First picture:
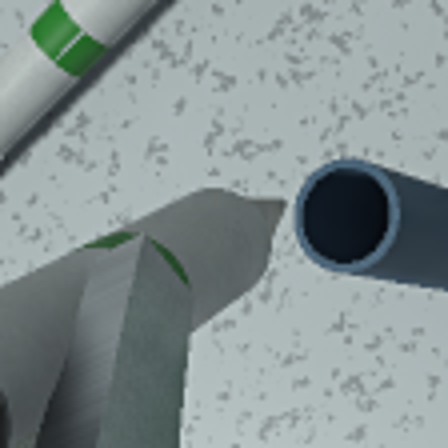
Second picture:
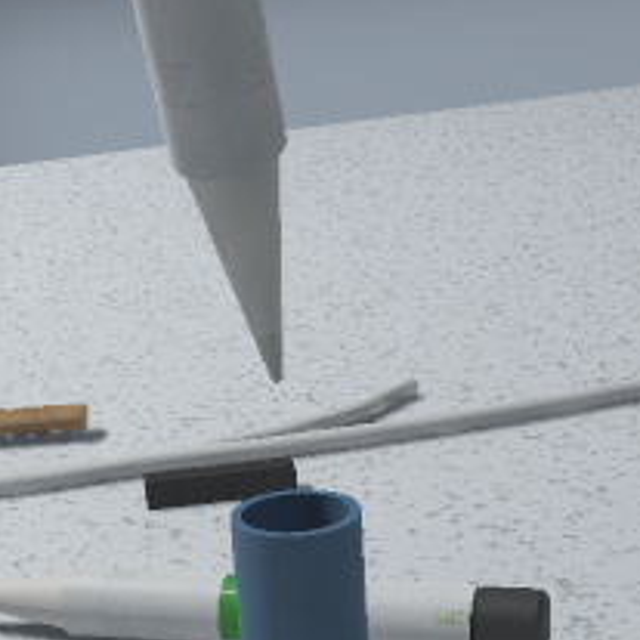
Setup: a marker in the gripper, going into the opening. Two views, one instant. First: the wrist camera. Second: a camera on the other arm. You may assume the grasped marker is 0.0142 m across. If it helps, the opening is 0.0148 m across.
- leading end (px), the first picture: [282, 203]
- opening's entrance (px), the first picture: [345, 215]
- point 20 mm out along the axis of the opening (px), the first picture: [289, 201]
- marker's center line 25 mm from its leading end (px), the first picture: [235, 232]
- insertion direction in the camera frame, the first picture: [0.36, 0.05, 0.93]
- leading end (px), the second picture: [277, 379]
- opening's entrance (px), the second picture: [295, 512]
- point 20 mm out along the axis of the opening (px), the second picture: [285, 369]
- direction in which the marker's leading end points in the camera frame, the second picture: [0.24, 0.77, 0.60]
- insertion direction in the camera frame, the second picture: [0.11, 0.93, 0.35]
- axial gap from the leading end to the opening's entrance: 18.1 mm
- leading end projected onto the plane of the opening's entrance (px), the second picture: [286, 508]
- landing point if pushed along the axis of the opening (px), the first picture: [333, 216]
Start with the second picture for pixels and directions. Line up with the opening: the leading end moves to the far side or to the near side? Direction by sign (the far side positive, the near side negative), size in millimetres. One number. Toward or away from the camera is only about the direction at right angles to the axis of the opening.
-1.7
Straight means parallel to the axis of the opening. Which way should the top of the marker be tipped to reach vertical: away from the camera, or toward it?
away
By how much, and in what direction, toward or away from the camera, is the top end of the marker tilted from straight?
17° toward the camera
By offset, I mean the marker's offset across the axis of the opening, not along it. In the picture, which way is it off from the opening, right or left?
left
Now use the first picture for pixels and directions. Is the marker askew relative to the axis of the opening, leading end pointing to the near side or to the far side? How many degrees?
far side, 14°
